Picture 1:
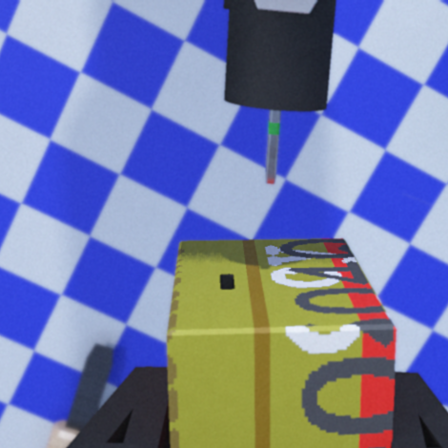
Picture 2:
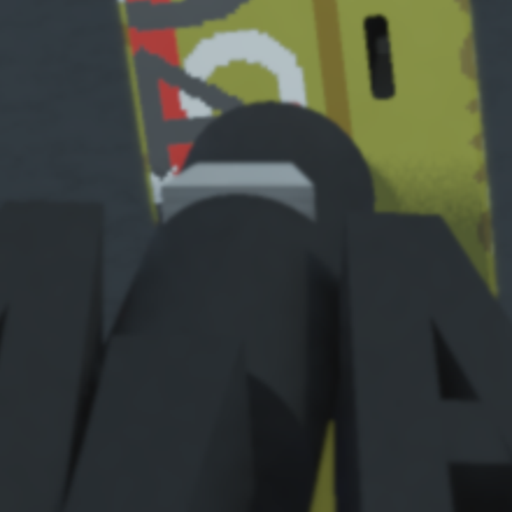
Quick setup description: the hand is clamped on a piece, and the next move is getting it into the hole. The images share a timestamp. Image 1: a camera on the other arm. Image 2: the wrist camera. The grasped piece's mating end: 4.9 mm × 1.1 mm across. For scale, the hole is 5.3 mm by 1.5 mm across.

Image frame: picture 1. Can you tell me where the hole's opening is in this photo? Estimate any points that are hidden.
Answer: [227, 281]
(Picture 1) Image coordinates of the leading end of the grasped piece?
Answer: [270, 179]
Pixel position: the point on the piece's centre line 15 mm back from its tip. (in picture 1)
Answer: [281, 21]
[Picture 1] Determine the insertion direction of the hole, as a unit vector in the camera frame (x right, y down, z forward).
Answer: [-0.02, 0.96, 0.29]
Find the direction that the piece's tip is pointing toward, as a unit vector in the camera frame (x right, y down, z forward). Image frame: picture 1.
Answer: [-0.09, 0.95, 0.30]
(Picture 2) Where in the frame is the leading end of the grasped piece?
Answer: [295, 138]
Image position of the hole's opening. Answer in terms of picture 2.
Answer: [379, 57]
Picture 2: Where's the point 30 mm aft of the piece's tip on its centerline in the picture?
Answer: [201, 435]
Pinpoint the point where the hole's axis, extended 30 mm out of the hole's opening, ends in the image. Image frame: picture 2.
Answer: [369, 305]
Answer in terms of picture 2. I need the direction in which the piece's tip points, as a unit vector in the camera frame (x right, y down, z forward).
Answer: [0.11, -0.33, 0.94]
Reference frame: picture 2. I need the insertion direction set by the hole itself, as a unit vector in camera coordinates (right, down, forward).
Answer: [0.03, -0.33, 0.94]
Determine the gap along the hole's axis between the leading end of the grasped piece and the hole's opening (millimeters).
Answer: 10.3 mm
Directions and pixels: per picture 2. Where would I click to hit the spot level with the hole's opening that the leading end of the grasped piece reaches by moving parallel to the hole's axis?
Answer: [305, 67]
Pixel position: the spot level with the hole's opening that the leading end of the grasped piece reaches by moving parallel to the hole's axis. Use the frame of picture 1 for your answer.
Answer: [270, 280]
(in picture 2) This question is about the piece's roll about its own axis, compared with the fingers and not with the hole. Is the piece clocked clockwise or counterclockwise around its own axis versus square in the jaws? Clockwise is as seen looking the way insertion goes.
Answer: counterclockwise
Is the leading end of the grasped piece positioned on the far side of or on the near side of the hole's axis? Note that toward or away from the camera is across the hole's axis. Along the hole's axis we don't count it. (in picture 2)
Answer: far side
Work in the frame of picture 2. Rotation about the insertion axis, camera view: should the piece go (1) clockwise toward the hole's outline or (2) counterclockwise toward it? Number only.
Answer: 2
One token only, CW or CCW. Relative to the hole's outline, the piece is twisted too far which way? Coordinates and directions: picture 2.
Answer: CW
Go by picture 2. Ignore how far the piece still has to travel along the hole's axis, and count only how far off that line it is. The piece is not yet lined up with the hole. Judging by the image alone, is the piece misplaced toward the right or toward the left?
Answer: Toward the left
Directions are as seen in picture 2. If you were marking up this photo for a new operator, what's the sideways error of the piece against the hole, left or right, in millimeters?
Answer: Left, 4.2 mm
